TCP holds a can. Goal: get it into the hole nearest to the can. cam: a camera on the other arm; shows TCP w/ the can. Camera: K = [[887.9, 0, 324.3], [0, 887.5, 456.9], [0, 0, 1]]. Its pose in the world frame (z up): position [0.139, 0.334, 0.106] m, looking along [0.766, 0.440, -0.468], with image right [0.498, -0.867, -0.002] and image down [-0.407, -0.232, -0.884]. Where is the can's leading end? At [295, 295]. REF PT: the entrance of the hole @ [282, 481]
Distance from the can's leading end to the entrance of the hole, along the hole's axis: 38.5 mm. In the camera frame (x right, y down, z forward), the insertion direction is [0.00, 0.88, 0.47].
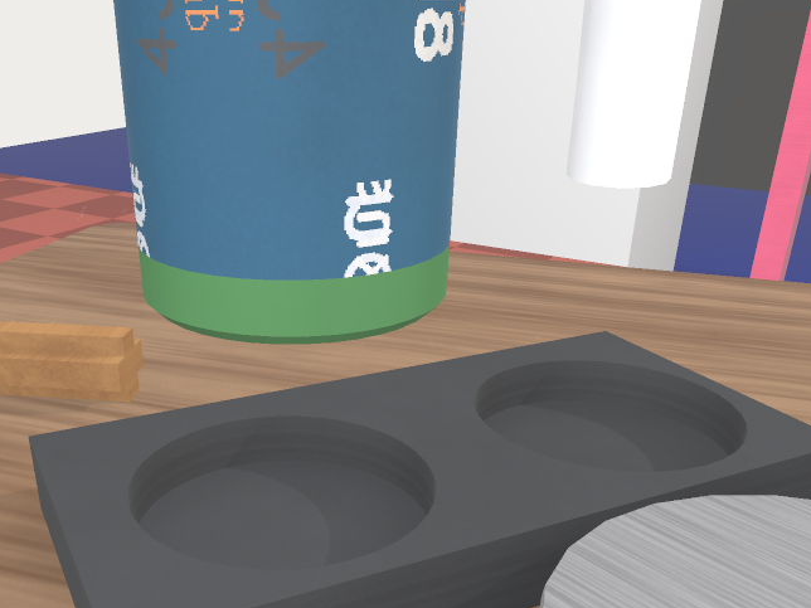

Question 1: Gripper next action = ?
Shift the can 3 mm left. Then slide it straight in.

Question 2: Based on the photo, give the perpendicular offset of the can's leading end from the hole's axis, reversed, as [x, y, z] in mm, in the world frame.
[-1.4, 3.0, 0.0]

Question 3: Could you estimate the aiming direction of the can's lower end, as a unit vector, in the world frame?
[0.00, 0.00, -1.00]

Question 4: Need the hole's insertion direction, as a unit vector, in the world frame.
[0.00, 0.00, -1.00]

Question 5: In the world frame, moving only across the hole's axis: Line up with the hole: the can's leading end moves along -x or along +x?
-x

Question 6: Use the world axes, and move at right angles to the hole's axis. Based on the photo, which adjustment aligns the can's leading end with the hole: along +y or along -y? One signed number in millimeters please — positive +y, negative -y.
3

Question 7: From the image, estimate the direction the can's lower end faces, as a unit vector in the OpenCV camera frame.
[0.00, 0.88, 0.47]

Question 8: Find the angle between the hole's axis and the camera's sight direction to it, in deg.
60.6 degrees

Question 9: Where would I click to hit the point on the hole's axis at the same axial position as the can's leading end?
[277, 294]

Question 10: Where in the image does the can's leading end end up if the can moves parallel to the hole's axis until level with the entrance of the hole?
[299, 481]

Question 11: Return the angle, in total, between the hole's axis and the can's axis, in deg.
0.0 degrees
